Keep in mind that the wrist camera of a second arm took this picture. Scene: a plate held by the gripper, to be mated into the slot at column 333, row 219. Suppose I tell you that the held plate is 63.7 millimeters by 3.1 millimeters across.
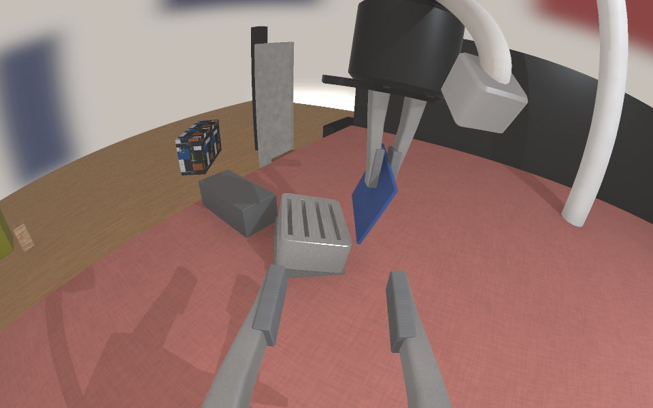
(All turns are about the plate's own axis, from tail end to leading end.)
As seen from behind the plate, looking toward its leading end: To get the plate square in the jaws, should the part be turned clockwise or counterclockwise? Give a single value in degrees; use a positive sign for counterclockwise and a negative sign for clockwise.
+2
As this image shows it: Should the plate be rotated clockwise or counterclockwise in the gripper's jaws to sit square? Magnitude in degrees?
counterclockwise, 2°
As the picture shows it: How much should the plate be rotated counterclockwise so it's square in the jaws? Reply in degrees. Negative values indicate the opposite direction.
+2
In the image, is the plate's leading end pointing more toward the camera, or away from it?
away
